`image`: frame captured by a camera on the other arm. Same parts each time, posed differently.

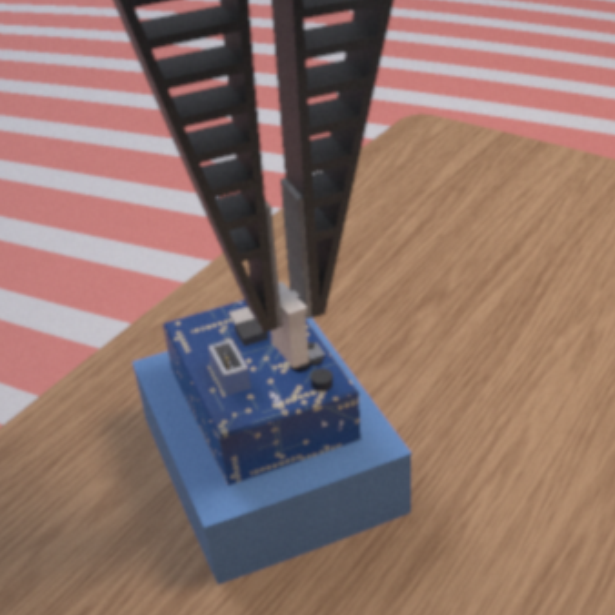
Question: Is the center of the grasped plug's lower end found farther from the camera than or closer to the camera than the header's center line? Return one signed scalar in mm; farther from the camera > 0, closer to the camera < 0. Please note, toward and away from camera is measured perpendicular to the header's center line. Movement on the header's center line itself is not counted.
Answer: -28
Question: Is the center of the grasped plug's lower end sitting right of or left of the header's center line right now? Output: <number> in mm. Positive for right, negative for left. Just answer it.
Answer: +19
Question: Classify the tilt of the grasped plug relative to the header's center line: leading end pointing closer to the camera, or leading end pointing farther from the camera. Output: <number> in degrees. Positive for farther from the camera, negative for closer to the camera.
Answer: 0
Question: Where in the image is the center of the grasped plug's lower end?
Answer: (290, 353)
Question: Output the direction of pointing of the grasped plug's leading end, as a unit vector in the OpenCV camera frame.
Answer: [0.03, 0.83, 0.56]
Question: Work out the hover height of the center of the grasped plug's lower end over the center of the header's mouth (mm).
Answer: 21 mm

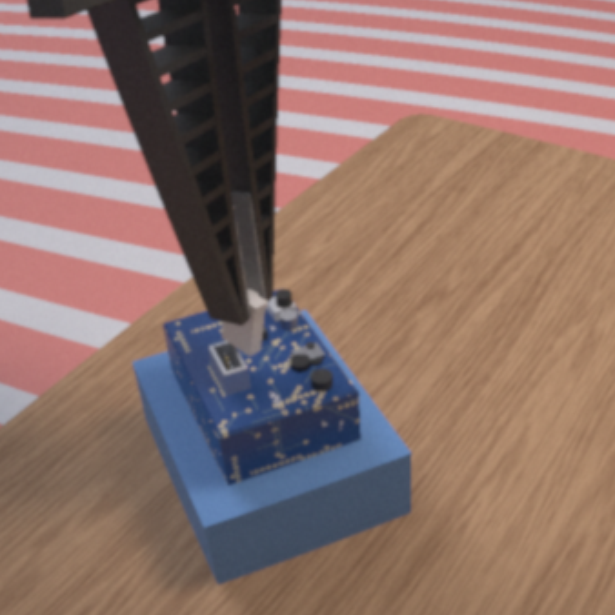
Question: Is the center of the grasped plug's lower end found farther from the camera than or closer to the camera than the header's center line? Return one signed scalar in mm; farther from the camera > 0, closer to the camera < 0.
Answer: +4
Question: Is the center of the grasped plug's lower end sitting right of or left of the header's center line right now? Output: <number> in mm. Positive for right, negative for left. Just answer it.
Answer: +5
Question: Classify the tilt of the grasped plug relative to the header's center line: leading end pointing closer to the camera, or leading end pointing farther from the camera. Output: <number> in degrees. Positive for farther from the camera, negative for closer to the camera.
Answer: -1
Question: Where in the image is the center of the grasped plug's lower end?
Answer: (241, 344)
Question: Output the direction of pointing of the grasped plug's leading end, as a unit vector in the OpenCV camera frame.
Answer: [-0.15, 0.85, 0.51]
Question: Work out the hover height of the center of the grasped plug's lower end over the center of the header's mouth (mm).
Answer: 1 mm

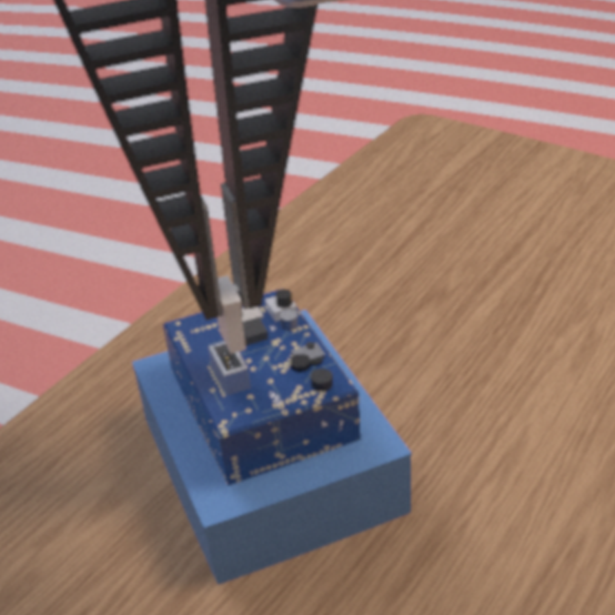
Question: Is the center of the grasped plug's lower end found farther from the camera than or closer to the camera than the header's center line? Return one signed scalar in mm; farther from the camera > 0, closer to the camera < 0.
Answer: -2
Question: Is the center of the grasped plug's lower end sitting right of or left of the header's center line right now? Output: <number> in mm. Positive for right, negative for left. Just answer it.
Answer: +2
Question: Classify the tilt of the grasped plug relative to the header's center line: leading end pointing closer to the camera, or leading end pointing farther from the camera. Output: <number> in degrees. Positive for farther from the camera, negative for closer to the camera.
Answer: 0
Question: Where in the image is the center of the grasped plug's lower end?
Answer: (232, 340)
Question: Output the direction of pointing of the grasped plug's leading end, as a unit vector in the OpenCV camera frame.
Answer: [0.02, 0.83, 0.56]
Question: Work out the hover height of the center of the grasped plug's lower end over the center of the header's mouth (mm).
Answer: 8 mm

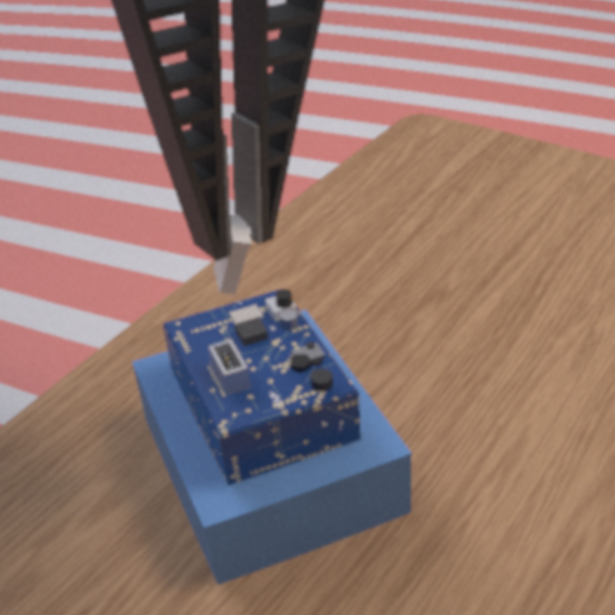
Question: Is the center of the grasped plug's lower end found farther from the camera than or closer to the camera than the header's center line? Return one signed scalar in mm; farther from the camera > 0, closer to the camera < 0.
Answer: +1
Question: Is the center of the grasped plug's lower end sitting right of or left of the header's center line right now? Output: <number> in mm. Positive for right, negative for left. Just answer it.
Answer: +2
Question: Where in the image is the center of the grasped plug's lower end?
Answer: (224, 281)
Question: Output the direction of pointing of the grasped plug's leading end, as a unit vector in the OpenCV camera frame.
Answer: [-0.30, 0.80, 0.52]
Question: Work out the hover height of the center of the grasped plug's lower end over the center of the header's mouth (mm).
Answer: 29 mm

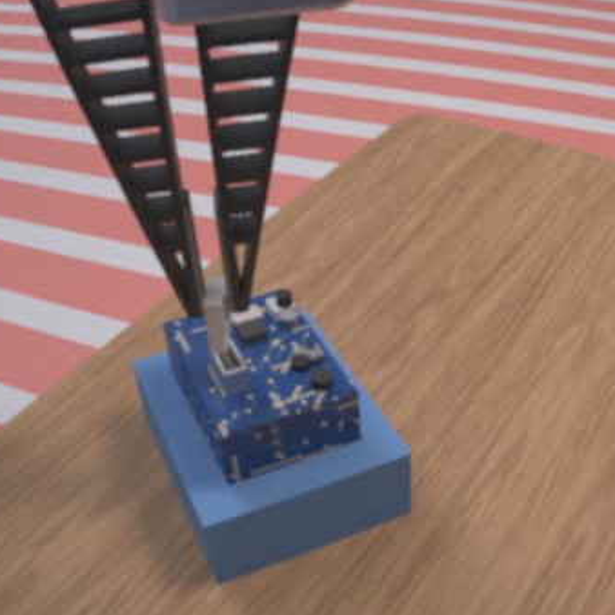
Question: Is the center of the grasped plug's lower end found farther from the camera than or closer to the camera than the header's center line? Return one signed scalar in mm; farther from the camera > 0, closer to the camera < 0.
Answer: 0
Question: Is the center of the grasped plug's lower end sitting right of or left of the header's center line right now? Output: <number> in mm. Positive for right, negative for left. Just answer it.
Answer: -2
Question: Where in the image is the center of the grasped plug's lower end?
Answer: (220, 341)
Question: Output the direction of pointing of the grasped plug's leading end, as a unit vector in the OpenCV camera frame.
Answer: [-0.01, 0.83, 0.55]
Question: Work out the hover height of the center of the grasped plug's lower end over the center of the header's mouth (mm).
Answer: 7 mm

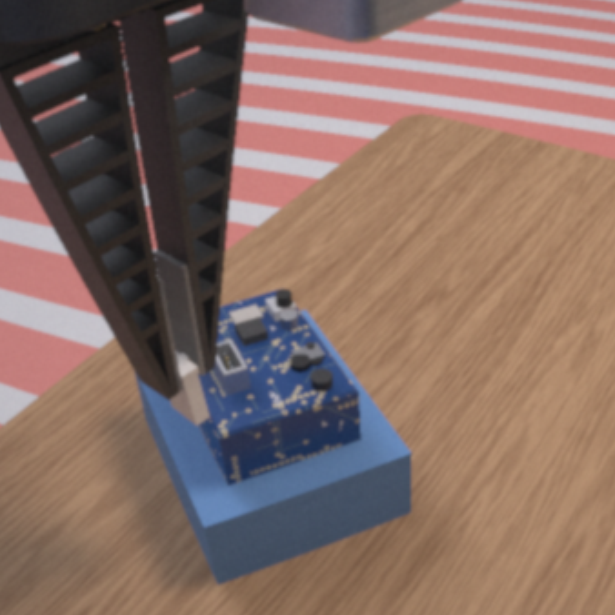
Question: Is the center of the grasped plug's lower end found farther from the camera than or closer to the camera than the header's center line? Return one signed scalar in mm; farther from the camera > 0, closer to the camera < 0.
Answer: -28
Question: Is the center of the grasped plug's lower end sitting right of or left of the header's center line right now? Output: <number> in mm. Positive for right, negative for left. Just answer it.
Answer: -14
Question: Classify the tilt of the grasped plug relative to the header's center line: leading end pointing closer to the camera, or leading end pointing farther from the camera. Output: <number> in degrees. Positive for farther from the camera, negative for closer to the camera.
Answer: -2
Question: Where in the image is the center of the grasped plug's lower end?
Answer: (190, 412)
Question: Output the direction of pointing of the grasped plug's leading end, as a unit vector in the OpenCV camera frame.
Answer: [0.11, 0.83, 0.54]
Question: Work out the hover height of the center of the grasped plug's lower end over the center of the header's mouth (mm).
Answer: 3 mm

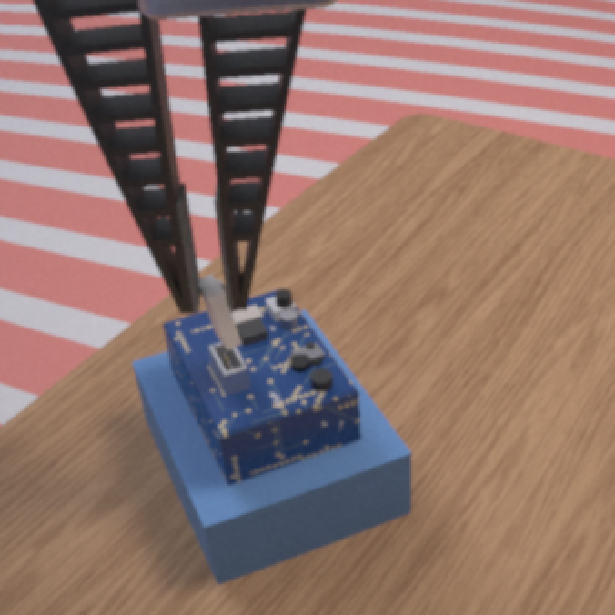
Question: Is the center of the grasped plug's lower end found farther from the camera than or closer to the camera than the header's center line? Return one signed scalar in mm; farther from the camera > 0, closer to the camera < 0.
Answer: -3
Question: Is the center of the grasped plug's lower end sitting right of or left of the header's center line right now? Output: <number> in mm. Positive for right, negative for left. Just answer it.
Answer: +1
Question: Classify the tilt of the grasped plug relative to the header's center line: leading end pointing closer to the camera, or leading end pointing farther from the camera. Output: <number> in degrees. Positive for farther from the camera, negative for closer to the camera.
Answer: -7
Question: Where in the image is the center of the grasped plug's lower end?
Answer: (228, 338)
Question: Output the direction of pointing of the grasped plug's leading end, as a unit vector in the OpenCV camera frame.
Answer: [0.22, 0.85, 0.47]
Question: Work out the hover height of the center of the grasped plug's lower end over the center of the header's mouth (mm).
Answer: 10 mm

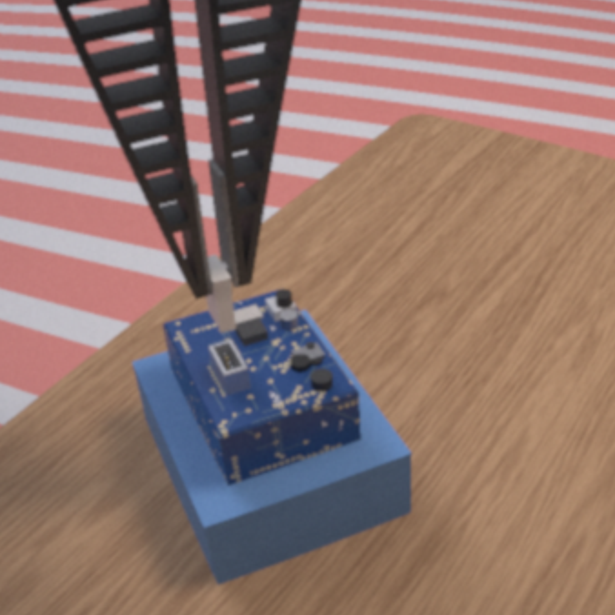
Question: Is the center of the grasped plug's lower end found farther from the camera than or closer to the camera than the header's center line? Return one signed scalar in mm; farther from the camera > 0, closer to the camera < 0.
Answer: 0
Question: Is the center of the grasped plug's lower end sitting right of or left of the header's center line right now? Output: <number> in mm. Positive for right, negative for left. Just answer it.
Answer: 0
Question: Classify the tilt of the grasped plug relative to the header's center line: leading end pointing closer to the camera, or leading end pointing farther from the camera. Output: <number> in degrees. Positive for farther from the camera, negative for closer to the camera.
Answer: 0
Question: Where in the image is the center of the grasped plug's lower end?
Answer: (222, 320)
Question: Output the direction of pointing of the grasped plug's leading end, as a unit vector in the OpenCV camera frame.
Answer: [0.03, 0.83, 0.56]
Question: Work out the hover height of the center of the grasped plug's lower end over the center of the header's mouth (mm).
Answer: 15 mm
